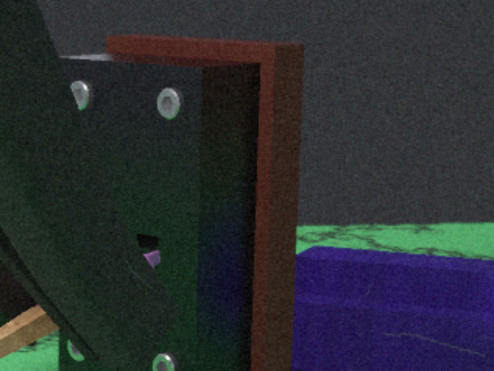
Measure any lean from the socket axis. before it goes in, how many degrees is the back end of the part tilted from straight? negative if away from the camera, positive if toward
+8°
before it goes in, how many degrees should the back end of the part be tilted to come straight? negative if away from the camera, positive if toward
-8°
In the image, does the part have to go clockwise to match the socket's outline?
Yes.
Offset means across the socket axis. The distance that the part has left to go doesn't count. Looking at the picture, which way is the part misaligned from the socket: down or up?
Down
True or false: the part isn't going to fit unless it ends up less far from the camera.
False
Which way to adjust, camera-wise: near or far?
Far.
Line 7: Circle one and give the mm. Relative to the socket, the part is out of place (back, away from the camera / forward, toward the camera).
Forward, toward the camera, 7 mm
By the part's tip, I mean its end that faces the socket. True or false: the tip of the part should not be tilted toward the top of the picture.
True
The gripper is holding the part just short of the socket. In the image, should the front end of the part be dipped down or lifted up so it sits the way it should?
down
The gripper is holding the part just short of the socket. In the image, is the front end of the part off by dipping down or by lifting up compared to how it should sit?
up
